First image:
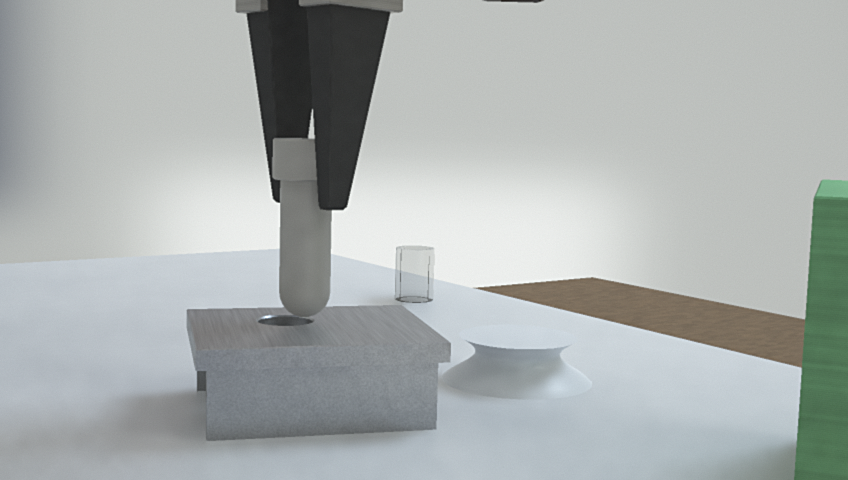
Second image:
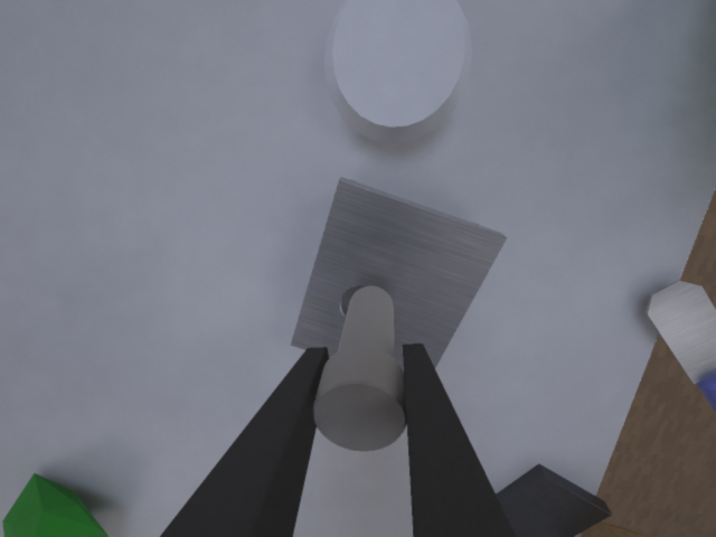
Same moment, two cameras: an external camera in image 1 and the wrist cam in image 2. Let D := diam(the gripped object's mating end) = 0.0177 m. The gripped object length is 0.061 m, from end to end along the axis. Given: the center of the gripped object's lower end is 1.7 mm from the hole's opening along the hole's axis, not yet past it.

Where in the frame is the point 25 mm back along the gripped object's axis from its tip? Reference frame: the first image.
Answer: (305, 244)

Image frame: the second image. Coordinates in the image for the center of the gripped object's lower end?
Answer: (372, 297)

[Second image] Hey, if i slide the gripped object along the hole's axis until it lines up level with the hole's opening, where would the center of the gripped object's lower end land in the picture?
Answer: (372, 295)

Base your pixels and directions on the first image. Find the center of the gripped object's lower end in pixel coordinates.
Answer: (304, 316)

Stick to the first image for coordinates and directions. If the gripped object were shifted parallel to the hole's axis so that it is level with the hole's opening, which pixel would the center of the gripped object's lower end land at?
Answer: (304, 321)

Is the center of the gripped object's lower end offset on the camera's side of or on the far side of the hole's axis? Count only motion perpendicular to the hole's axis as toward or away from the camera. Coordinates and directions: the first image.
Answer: Camera's side

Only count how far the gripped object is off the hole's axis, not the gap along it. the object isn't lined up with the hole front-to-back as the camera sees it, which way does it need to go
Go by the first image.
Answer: back, away from the camera

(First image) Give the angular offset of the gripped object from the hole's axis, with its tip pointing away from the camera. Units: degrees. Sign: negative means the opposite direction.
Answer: -0.1

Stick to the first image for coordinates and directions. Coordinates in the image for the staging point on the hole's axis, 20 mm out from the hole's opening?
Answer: (286, 263)

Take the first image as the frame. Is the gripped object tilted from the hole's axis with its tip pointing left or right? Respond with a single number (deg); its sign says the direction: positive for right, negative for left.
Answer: -0.1

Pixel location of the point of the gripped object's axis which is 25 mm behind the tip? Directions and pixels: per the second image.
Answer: (368, 332)

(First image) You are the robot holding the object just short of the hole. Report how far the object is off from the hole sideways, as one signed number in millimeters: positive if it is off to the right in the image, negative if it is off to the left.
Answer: +7 mm

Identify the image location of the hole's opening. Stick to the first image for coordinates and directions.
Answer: (285, 320)

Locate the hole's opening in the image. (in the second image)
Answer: (362, 306)

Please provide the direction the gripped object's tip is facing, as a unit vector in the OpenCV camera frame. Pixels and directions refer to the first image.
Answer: [-0.03, 0.99, 0.11]
